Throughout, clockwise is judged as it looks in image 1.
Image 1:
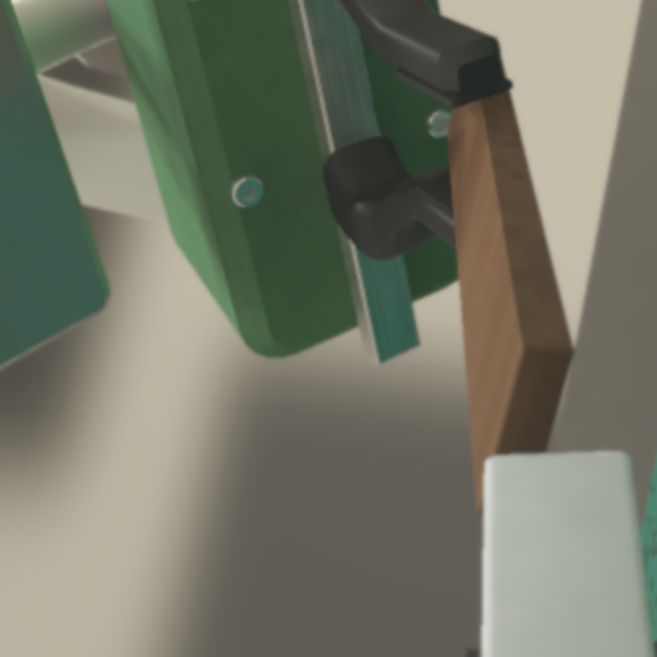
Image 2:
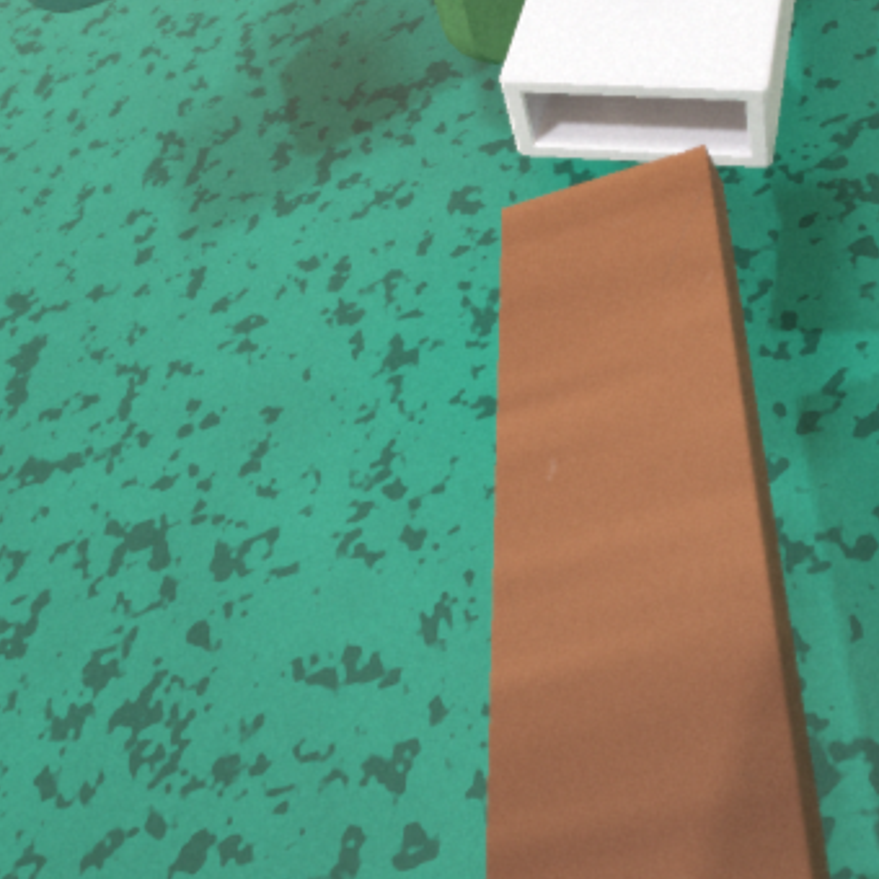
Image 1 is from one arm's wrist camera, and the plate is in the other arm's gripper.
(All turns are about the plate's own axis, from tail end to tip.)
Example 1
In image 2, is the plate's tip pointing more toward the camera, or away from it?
Away
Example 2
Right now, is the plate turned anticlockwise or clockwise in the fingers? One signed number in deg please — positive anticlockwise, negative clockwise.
-21
